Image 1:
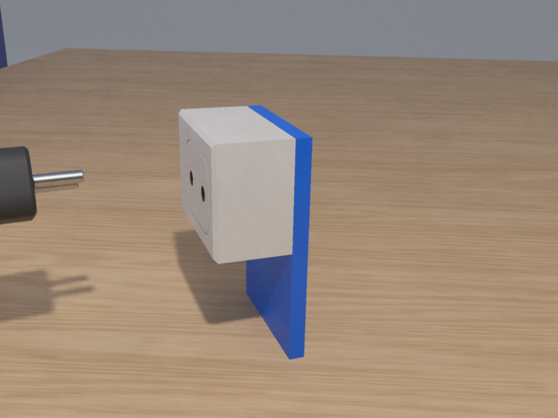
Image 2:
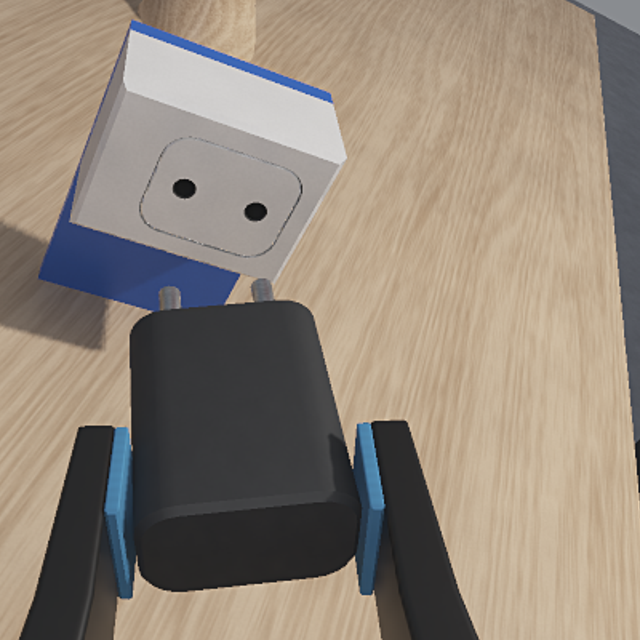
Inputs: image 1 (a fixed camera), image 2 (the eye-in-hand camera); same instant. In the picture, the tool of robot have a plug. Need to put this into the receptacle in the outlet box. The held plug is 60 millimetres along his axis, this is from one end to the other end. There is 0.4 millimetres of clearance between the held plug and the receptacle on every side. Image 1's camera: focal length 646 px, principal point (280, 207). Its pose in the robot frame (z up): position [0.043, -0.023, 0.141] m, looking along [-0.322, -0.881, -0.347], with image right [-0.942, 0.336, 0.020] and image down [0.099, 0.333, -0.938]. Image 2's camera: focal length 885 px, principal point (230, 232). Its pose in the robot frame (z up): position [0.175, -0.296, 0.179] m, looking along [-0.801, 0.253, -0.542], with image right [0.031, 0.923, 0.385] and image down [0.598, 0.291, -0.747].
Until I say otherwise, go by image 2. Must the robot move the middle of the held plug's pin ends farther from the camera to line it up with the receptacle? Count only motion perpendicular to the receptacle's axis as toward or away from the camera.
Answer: yes
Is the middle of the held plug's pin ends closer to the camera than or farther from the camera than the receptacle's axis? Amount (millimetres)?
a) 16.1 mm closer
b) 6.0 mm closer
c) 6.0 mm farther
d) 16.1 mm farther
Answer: b
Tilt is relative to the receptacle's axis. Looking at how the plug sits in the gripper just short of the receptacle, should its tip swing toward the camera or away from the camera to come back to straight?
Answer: Its tip should swing 2° away from the camera.
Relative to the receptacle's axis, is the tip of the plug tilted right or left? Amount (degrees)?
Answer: left, 4°
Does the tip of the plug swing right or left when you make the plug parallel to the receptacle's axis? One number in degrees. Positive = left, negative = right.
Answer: -4
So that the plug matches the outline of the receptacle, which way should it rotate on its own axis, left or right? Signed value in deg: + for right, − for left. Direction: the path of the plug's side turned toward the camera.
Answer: 24
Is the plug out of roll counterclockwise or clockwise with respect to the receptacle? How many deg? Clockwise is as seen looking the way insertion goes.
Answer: counterclockwise, 24°
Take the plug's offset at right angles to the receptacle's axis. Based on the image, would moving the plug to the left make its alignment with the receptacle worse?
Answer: Yes
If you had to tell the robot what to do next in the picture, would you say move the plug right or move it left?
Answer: I'd say move it right.
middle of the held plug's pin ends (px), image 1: (80, 179)
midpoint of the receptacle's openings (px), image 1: (196, 185)
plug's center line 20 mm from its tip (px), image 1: (19, 185)
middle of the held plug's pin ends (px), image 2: (215, 288)
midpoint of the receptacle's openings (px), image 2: (220, 200)
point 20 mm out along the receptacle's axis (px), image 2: (222, 250)
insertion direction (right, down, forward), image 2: [-0.03, -0.60, 0.80]
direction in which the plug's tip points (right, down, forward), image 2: [-0.10, -0.62, 0.78]
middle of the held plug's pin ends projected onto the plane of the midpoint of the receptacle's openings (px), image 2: (212, 180)
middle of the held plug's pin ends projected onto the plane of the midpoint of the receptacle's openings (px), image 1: (194, 170)
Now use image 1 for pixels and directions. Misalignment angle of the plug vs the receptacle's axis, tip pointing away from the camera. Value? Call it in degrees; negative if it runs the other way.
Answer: 4
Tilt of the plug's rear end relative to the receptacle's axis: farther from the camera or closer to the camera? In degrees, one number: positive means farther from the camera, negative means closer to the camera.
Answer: -4
